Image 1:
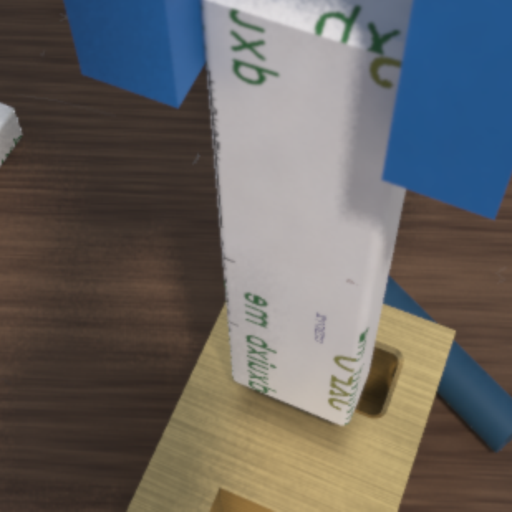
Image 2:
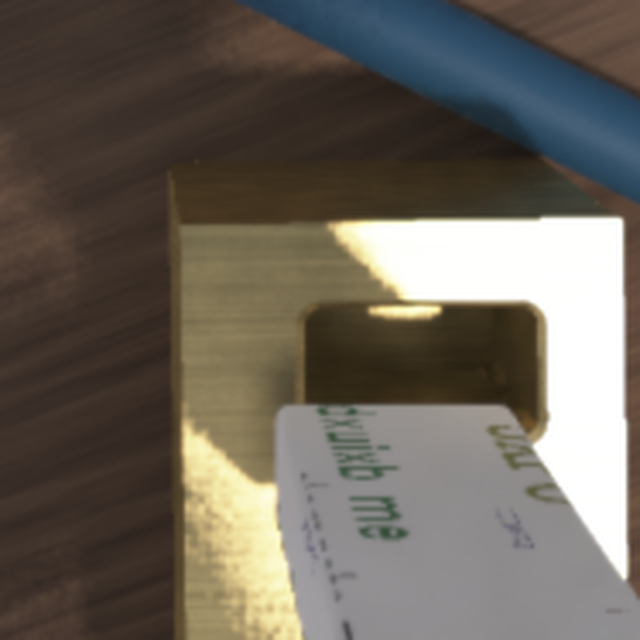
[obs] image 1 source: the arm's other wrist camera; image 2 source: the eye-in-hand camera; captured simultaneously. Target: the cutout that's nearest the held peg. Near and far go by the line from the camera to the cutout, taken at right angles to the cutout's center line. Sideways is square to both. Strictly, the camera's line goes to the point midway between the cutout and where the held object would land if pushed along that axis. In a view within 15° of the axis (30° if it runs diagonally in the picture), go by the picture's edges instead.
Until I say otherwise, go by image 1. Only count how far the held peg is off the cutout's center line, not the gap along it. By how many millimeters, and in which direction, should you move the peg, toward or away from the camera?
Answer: 5.6 mm away from the camera
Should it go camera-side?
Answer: No.
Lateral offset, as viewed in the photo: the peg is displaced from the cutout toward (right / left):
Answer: Left
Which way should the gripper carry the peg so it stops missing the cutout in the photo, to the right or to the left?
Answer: It should carry it to the right.
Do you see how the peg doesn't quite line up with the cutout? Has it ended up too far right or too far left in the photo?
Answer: It's ended up too far left.
